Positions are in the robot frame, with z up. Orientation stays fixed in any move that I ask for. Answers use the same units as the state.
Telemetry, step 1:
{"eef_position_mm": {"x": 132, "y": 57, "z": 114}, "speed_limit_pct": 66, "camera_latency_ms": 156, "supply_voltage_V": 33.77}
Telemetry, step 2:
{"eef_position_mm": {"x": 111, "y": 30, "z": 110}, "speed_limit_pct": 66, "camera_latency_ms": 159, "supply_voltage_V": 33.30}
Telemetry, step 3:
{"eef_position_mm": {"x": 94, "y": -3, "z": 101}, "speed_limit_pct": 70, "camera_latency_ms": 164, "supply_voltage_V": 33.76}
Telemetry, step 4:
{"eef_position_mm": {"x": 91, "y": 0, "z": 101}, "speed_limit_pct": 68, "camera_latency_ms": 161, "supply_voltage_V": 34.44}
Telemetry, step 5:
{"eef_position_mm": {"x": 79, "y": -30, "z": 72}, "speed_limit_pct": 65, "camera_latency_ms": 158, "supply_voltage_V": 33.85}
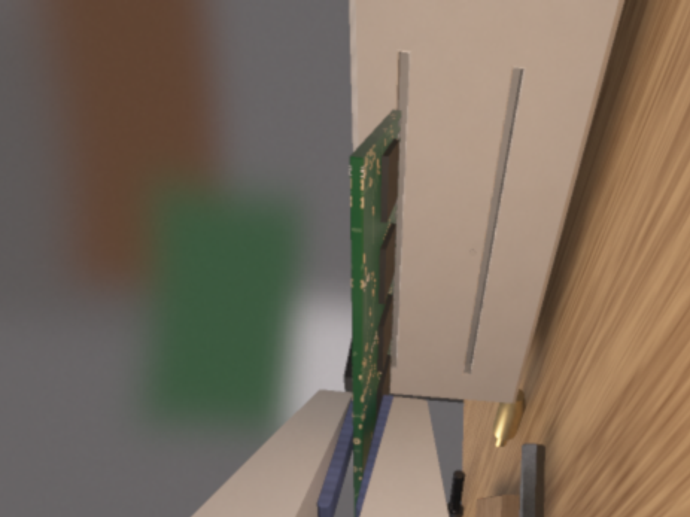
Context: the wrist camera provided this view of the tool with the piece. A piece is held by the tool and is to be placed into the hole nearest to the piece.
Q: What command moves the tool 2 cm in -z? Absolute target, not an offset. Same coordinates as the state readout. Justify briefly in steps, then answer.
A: Now at {"x": 79, "y": -30, "z": 72}
Move by {"x": 0, "y": 0, "z": -20}
x: 79 + 0 = 79
y: -30 + 0 = -30
z: 72 - 20 = 52
=> {"x": 79, "y": -30, "z": 52}
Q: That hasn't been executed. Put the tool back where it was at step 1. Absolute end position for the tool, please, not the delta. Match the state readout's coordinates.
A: {"x": 132, "y": 57, "z": 114}
